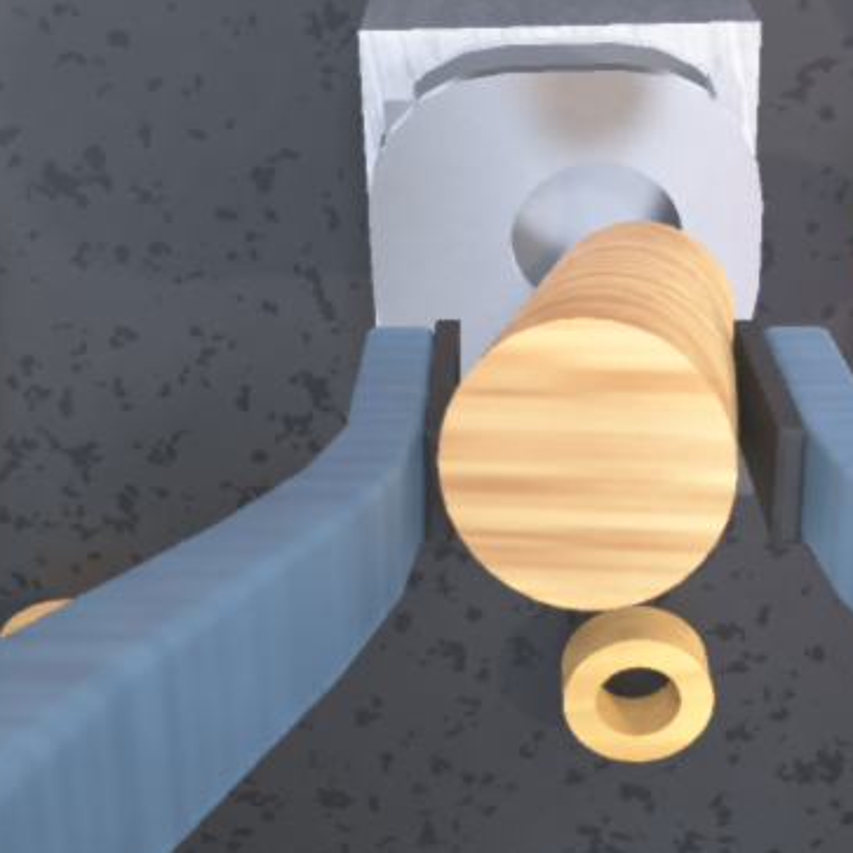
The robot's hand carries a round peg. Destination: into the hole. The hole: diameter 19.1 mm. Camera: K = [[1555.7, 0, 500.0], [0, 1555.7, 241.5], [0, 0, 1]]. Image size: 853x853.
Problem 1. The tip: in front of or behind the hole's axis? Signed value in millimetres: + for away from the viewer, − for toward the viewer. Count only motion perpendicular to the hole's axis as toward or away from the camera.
-5.9
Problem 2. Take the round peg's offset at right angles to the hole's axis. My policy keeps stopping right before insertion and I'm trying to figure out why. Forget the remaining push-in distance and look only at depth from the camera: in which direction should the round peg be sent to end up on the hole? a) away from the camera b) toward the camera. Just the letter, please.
a
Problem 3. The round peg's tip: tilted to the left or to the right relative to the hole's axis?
Right
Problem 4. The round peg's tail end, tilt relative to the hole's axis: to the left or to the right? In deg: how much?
6 degrees left
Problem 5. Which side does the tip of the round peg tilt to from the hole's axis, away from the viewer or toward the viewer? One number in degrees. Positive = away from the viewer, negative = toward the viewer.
17
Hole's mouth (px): [597, 243]
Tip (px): [637, 315]
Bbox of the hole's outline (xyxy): [511, 162, 683, 321]
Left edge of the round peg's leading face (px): [544, 330]
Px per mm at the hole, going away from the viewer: 8.4
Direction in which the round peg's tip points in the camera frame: [0.15, -0.12, 0.98]
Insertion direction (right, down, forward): [0.00, -0.38, 0.92]
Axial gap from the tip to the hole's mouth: 32.2 mm
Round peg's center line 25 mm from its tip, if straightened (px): [665, 458]
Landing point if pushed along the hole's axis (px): [613, 189]
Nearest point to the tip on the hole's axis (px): [617, 378]
